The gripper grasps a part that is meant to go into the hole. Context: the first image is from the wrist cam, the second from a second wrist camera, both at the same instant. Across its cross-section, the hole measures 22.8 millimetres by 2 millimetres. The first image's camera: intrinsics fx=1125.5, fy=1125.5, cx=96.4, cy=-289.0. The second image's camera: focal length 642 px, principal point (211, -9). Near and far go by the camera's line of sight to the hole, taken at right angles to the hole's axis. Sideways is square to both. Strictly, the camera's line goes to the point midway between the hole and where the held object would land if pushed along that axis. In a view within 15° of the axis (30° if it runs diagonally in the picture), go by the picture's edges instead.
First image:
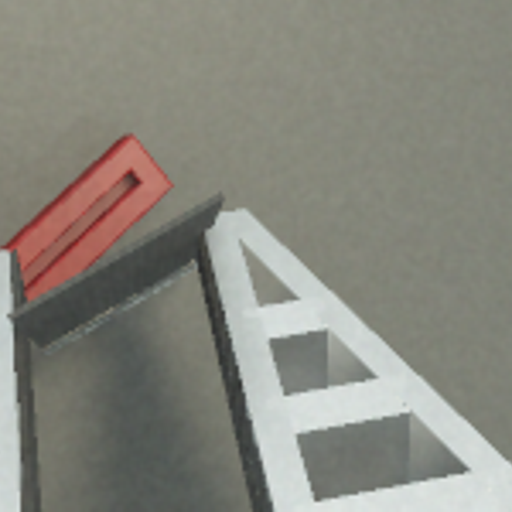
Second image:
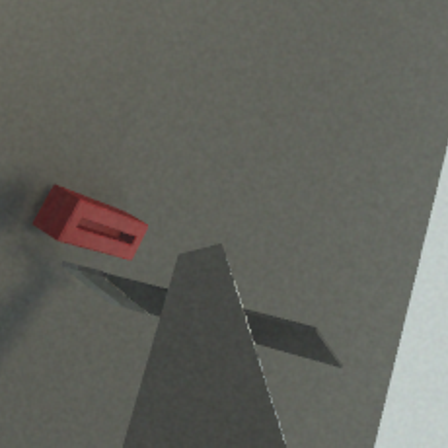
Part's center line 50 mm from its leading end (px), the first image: (118, 256)
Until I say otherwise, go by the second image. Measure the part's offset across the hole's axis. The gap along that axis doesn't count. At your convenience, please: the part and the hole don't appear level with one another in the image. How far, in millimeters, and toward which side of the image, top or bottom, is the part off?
Toward the bottom, 10.3 mm
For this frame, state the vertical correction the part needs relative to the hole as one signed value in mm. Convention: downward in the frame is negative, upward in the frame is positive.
+10.3 mm
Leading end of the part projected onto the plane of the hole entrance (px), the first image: (121, 305)
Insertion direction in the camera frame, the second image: [-0.81, -0.25, 0.53]
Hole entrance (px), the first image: (71, 237)
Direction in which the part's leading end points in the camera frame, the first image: [0.03, 0.54, 0.84]
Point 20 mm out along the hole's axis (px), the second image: (182, 278)
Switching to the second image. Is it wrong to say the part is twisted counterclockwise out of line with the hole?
Yes
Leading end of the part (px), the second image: (87, 283)
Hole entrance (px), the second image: (108, 233)
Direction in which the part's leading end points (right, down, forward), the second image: [-0.89, -0.01, 0.45]
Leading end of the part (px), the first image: (122, 306)
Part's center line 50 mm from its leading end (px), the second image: (322, 347)
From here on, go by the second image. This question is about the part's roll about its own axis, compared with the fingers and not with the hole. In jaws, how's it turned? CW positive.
-18°
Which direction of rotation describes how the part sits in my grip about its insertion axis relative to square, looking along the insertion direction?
Counterclockwise
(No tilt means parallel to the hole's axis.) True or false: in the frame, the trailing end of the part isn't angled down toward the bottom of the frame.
True
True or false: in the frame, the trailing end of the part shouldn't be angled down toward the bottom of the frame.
False
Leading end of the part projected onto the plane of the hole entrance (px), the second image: (83, 280)
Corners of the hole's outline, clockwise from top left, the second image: (81, 218), (136, 237), (132, 245), (76, 228)
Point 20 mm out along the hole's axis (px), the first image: (94, 249)
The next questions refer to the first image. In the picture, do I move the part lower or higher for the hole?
Move it higher in the picture.
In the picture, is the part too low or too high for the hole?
It's too low in the picture.
